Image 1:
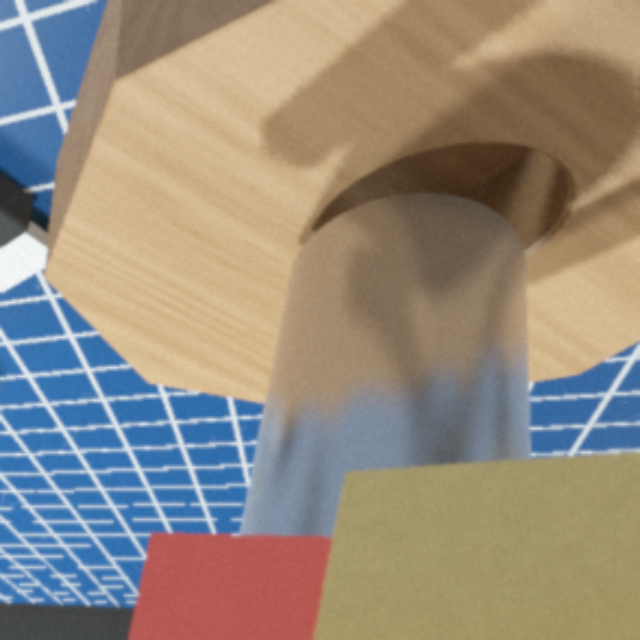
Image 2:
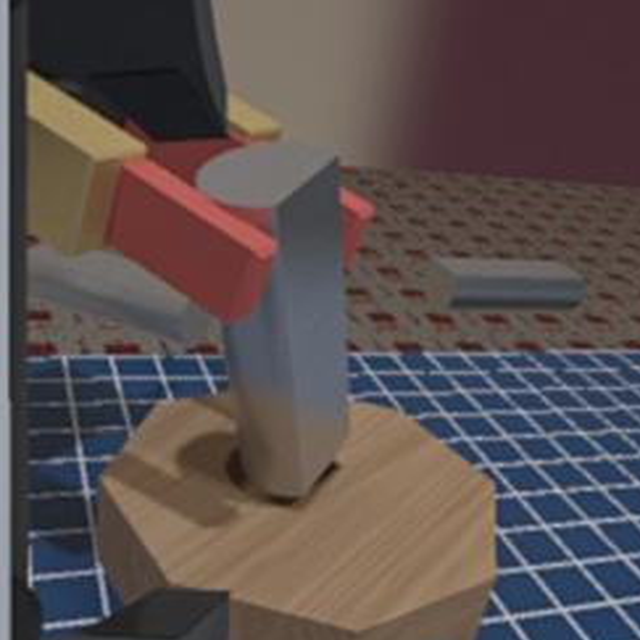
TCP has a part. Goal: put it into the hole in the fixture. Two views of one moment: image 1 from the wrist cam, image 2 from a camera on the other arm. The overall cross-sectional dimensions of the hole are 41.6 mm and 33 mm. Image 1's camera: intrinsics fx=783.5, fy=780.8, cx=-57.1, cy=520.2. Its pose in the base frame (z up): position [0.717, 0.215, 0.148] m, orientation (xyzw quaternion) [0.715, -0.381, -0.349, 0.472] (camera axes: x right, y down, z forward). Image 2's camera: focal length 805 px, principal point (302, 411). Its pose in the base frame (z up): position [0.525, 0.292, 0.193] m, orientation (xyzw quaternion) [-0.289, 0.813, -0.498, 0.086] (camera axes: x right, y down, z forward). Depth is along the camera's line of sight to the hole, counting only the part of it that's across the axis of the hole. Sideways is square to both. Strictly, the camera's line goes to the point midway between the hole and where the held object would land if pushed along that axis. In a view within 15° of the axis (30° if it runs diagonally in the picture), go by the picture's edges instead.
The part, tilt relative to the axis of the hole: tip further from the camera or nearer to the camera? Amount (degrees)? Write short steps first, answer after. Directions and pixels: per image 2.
If it were straight, the part would be seen about 58° from end-on
It's seen about 47° from end-on
Its back end leans 58 - 47 = 11° nearer to the camera, so its tip points further from the camera
Answer: 11 degrees further
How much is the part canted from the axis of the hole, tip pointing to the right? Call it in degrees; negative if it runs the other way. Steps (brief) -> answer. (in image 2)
Tip at (299, 454)
50 mm back along its center line: (287, 334)
If it were straight, that would be at (322, 320)
The difference has a component of 32.2 px to the left
At about 3.26 px/mm, that's 32.2 / 3.26 = 9.9 mm
Its back end leans asin(9.9 / 50) = 11° that way, so its tip points to the right
Answer: +11
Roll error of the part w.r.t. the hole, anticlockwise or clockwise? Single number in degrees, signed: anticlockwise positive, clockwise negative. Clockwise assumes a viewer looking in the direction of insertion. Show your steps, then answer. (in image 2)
Across its tip, its midline runs from (260, 441) to (339, 468)
Matched to the hole, that would run from (263, 439) to (337, 470)
So it's rolled about 5° anticlockwise
Answer: +5
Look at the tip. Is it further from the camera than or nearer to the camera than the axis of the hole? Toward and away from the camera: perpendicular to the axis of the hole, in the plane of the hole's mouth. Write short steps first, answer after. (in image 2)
Image 2: tip at (299, 454), hole at (285, 470)
Image 1: tip at (398, 284), hole at (431, 229)
Let g be the gap along the axis, d the offset away from image 2's camera, and s the offset to the right in image 2
s ≈ 3.7 mm
In image 2 it looks 6.0 mm out along the axis: 0.83 g + 0.55 d = 6.0
In image 1 it looks -5.9 mm across the axis (right is positive): 0.86 d - 0.51 s = -5.9
Solving: g = 10.3 mm, d = -4.7 mm
Answer: nearer
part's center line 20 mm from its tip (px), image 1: (391, 358)
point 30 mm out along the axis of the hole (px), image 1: (440, 366)
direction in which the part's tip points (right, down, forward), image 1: [0.34, -0.81, 0.47]
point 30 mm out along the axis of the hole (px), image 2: (298, 396)
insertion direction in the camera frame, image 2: [-0.15, 0.86, 0.49]
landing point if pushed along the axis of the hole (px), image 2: (294, 479)
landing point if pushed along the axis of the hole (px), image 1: (396, 240)
